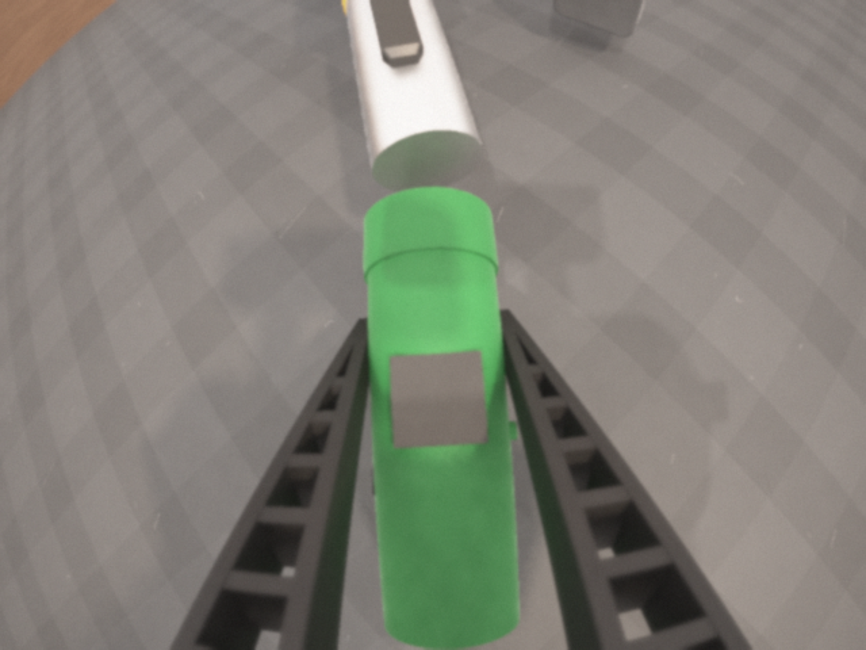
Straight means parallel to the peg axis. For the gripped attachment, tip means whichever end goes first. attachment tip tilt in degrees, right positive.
8
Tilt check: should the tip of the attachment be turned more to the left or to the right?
left
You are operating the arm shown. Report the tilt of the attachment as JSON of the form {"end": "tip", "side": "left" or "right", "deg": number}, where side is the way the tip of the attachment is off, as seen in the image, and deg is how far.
{"end": "tip", "side": "right", "deg": 8}
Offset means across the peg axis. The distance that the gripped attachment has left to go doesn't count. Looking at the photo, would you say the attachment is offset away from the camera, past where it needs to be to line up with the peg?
Yes
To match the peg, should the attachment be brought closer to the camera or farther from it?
Closer
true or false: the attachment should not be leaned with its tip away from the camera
true
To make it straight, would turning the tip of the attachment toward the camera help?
Yes
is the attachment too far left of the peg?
yes
